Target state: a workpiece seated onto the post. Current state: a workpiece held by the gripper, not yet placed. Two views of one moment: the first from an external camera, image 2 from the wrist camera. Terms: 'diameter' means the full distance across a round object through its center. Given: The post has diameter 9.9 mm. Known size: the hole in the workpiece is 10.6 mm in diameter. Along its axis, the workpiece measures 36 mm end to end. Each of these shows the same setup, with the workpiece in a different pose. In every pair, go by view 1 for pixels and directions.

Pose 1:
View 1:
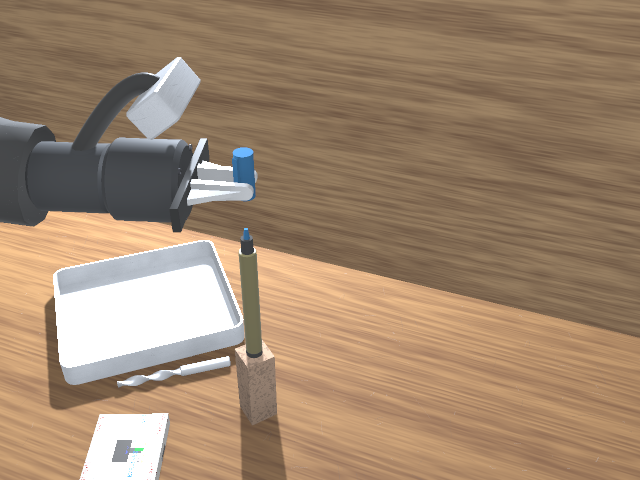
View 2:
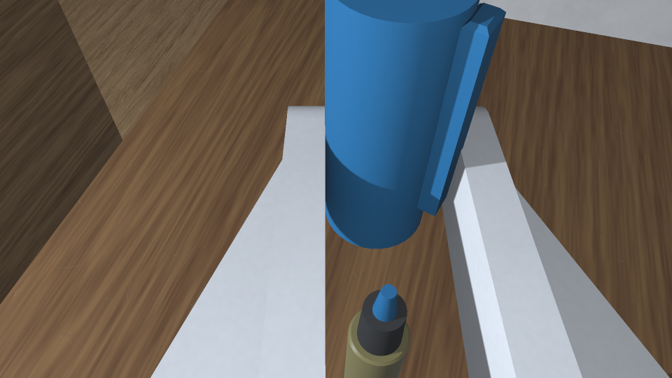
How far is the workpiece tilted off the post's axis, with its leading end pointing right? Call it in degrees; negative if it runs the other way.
0
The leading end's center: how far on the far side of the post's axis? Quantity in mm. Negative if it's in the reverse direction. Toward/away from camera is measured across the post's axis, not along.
4.5
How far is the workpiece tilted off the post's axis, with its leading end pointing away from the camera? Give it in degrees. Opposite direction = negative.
0
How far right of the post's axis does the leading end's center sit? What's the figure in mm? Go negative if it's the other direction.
1.6
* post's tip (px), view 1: [245, 229]
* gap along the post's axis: 25.7 mm

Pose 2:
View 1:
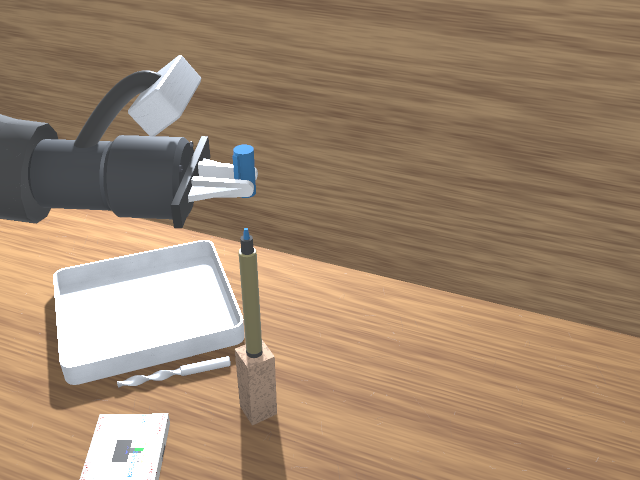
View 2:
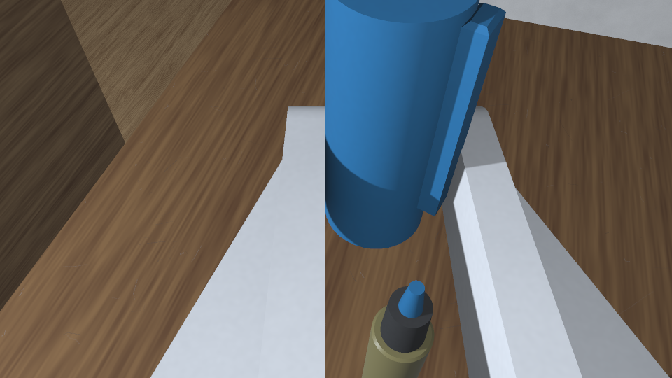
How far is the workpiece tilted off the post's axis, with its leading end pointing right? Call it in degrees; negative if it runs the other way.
0
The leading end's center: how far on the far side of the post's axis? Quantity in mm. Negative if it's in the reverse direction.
9.8
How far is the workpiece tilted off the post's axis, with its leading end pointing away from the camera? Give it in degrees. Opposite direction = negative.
0
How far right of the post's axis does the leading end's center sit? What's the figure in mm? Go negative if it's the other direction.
2.1
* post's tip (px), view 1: [245, 229]
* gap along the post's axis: 25.0 mm

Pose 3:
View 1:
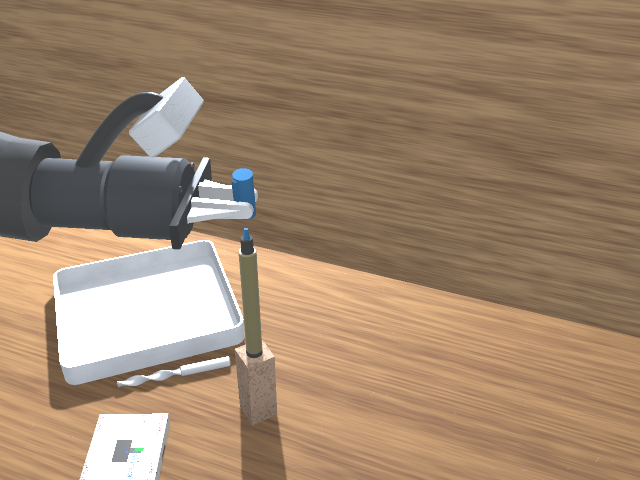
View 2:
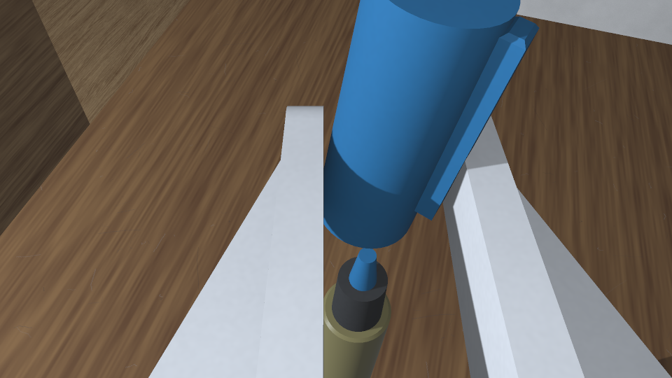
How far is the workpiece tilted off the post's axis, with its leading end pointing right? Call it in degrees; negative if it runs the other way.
1
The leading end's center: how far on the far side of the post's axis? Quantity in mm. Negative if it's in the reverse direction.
1.4
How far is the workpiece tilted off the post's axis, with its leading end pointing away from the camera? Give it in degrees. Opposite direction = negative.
6
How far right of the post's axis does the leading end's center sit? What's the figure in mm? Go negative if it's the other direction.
1.2
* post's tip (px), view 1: [245, 229]
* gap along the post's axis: 12.3 mm

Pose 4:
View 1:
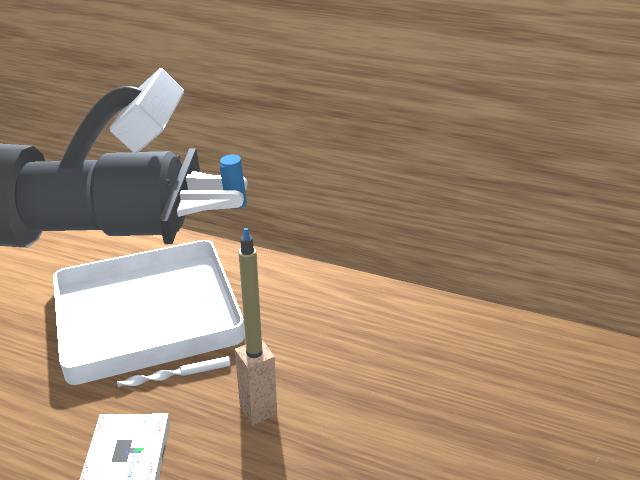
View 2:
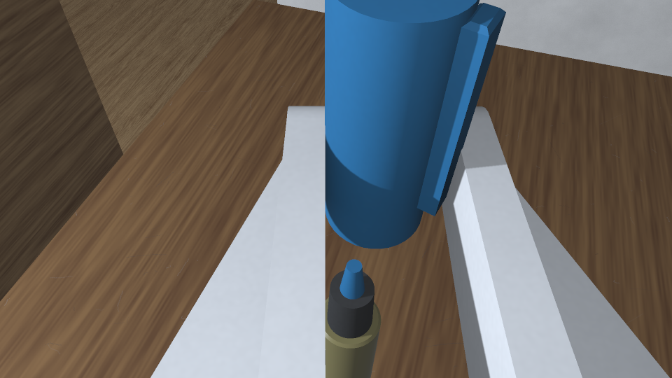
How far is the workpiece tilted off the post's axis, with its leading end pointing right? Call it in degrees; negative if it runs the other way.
3
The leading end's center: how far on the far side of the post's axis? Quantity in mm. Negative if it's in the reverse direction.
-0.6
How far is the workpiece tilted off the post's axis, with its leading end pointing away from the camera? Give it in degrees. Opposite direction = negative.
-1
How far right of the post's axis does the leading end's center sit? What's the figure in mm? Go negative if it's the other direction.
-5.1
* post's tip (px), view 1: [245, 229]
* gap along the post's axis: 23.2 mm
